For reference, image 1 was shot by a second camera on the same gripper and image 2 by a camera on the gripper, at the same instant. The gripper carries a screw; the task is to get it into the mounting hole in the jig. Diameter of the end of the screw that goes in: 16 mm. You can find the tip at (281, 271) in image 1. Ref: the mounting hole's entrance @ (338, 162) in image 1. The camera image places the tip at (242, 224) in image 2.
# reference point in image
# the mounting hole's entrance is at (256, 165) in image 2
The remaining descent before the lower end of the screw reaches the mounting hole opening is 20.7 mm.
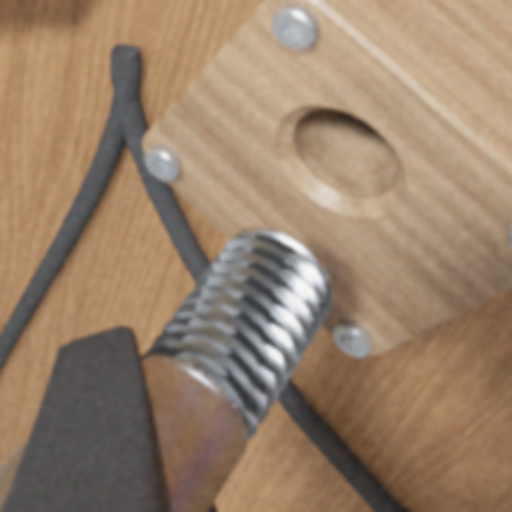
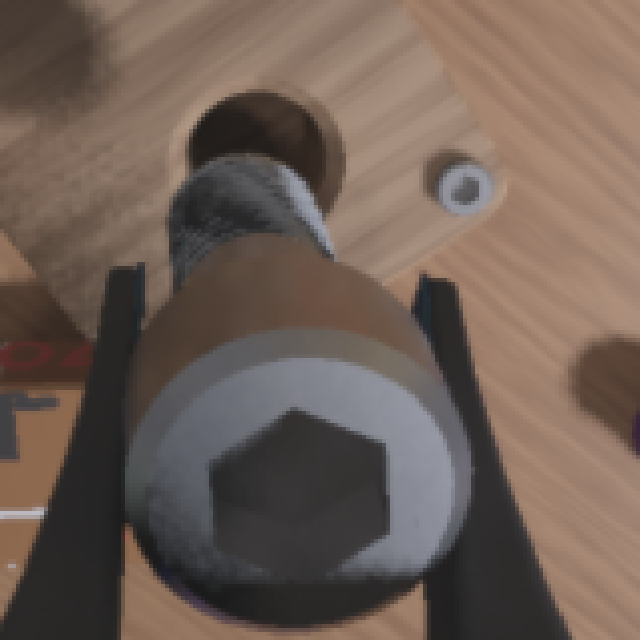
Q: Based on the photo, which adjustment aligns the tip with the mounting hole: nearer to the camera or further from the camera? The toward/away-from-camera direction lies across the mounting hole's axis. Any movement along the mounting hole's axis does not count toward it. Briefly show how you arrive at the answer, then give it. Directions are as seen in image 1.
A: Image 1: tip at (281, 271), mounting hole at (338, 162)
Image 2: tip at (242, 224), mounting hole at (256, 165)
Let g be the gap along the axis, d the offset away from image 1's camera, and s the offset to the right in image 1
s ≈ 1.7 mm
In image 1 it looks 16.3 mm out along the axis: 0.74 g + 0.67 d - 0.01 s = 16.3
In image 2 it looks 5.8 mm out along the axis: 0.28 g - 0.75 d + 0.6 s = 5.8
Solving: g = 20.8 mm, d = 1.4 mm
Answer: nearer
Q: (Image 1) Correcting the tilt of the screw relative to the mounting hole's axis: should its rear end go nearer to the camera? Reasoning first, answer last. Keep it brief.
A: Tip at (281, 271)
20 mm back along its center line: (206, 382)
If it were straight, that would be at (205, 386)
The difference has a component of 4.0 px nearer to the camera
At about 4.13 px/mm, that's 4.0 / 4.13 = 1.0 mm
Its rear end leans asin(1.0 / 20) = 3° that way, so its tip points further from the camera
Answer: no
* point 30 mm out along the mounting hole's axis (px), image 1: (240, 308)
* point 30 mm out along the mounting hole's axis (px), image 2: (267, 250)
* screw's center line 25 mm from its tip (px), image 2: (262, 318)
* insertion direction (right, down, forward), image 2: [0.00, -0.39, 0.92]
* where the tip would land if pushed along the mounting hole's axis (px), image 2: (237, 168)
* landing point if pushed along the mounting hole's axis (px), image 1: (345, 174)
